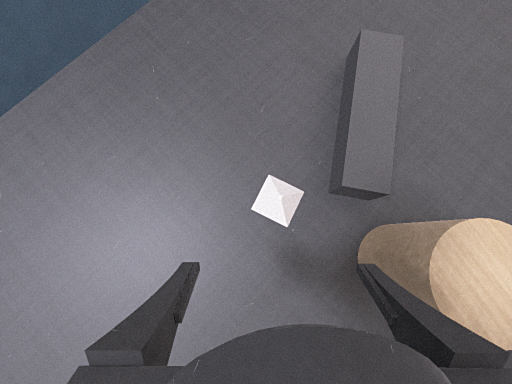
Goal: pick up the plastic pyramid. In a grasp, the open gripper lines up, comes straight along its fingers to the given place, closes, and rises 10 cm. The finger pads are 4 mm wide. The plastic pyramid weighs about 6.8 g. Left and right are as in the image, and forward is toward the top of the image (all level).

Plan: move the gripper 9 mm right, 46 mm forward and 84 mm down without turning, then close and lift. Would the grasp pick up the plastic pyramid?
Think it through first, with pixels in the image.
Open fingertips: (237, 192) and (318, 193)
Their height above the table: 11 mm
Way in: clear.
The fingers overlap it by 9 mm from their tips.
They meet a corner or a slope.
That's too steep for friction to hold.
Answer: No

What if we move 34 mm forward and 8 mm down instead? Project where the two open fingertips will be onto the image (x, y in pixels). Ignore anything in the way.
(206, 189) and (343, 190)

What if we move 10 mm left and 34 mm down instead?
(195, 257) and (312, 258)

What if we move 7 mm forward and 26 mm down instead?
(211, 245) and (334, 246)

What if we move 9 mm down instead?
(204, 263) and (348, 264)
